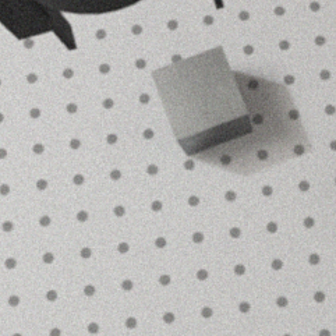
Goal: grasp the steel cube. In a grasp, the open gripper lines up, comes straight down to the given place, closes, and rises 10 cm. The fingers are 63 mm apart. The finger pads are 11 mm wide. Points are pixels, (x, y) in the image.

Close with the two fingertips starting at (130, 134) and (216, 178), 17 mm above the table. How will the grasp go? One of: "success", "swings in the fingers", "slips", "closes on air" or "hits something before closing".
slips
